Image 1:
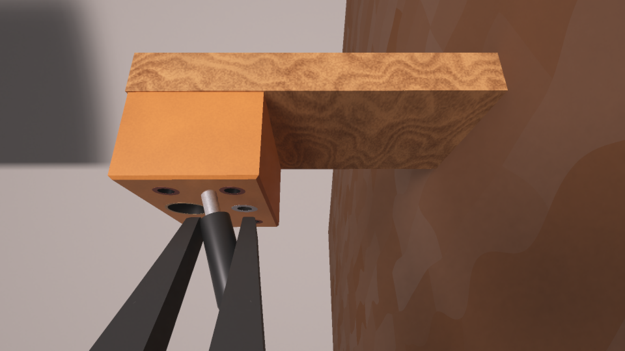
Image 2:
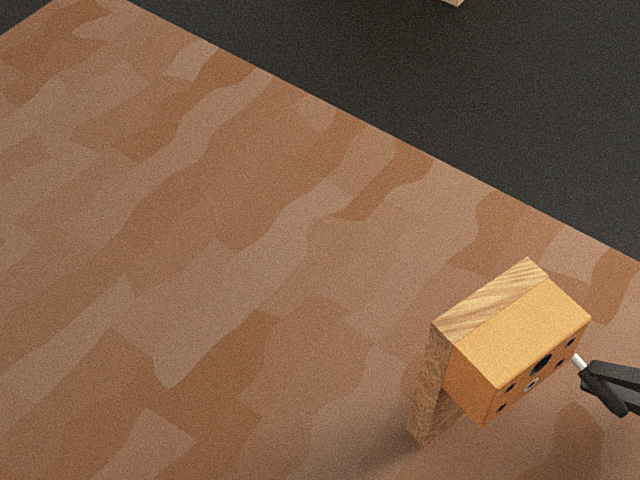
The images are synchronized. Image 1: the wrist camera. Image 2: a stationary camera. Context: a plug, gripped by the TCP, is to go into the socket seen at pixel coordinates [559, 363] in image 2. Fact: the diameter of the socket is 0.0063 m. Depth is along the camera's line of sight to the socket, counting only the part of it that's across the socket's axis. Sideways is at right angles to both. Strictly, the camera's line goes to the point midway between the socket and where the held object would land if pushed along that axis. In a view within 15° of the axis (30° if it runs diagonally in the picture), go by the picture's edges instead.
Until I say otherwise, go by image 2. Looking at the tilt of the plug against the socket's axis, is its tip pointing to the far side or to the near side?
Near side
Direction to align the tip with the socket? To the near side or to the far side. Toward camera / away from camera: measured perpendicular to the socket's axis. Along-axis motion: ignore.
Far side
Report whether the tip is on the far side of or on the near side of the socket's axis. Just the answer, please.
Near side
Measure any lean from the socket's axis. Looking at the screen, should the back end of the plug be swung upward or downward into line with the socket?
upward
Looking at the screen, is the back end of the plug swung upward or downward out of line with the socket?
downward
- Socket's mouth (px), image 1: (232, 190)
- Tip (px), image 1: (208, 192)
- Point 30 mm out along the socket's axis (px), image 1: (225, 271)
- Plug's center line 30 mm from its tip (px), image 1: (227, 270)
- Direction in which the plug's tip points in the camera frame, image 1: [-0.35, -0.82, 0.45]
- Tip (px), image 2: (571, 355)
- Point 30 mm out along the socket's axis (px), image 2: (596, 398)
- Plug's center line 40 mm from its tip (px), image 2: (616, 405)
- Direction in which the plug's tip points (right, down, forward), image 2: [-0.65, -0.75, 0.13]
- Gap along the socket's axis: 2.4 mm
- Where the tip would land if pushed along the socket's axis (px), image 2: (568, 352)
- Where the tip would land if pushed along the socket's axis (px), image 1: (209, 186)
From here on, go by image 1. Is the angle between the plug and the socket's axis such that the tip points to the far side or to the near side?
Far side
